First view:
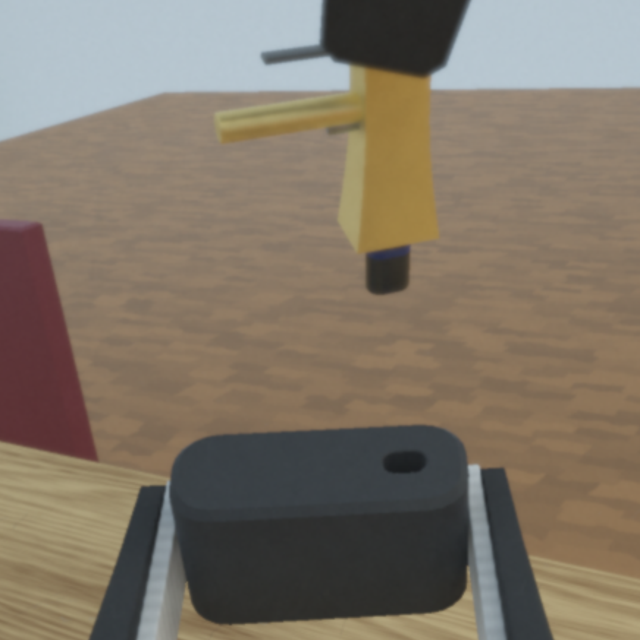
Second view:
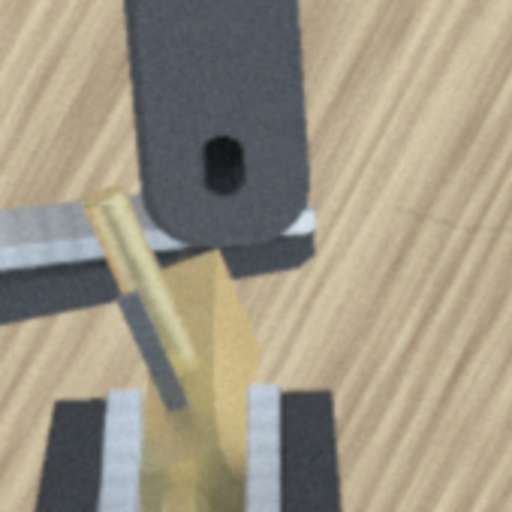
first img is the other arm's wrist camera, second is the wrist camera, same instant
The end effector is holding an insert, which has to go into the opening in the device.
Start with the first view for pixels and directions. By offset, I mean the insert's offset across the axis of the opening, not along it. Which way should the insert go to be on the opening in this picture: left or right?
right
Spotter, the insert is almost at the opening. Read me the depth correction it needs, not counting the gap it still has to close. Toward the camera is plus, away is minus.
-1.1 mm
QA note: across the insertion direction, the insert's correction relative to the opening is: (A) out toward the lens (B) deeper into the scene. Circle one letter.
B
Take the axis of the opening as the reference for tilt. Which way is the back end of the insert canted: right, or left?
It's canted right.
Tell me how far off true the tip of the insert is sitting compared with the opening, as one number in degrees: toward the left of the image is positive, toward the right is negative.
2.3°
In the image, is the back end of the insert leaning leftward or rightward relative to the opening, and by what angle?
Rightward, 2.3°
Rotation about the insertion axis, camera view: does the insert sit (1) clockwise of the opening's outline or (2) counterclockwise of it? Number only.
2
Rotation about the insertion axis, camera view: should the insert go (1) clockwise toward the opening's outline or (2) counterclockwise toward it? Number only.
1
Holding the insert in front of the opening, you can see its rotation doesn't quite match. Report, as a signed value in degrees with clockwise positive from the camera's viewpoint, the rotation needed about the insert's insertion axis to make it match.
+17.5 degrees
